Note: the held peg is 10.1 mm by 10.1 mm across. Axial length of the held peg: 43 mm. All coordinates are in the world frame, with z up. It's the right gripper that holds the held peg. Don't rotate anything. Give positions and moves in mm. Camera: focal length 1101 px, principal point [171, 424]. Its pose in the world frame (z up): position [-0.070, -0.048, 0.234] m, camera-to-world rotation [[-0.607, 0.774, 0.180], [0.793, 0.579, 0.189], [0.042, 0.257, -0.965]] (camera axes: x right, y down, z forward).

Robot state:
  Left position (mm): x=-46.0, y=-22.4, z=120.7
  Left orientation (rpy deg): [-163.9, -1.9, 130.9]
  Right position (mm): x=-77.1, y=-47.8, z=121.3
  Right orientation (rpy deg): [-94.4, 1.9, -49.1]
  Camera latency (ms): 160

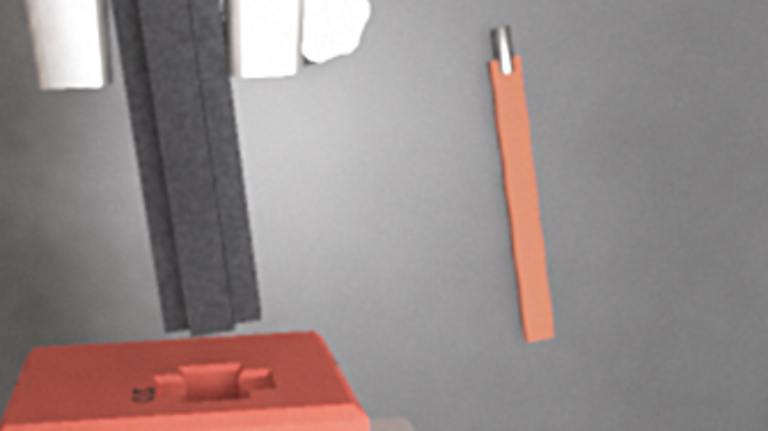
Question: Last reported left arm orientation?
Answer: [-163.9, -1.9, 130.9]

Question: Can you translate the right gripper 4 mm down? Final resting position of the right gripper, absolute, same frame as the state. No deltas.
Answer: x=-77.1, y=-47.8, z=117.3

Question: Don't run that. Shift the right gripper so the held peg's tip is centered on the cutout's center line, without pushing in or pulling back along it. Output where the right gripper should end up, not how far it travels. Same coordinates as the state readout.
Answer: x=-76.3, y=-48.1, z=126.4
